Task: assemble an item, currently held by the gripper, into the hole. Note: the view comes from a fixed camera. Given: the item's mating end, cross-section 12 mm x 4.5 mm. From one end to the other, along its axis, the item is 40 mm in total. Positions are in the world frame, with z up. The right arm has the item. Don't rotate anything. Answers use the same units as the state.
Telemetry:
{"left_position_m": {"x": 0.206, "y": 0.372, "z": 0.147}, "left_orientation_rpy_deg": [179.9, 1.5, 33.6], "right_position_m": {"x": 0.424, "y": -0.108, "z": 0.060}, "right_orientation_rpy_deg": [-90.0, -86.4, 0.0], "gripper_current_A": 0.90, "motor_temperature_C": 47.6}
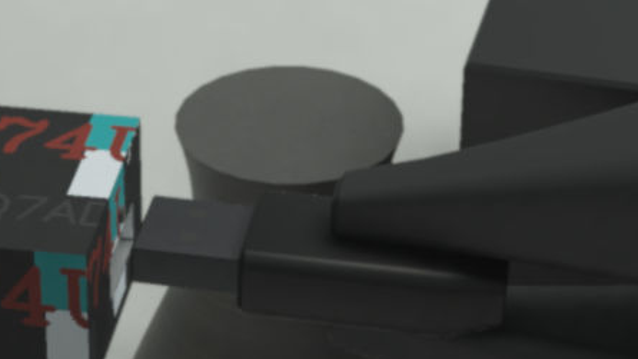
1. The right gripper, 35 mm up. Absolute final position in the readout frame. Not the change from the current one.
{"x": 0.424, "y": -0.108, "z": 0.095}
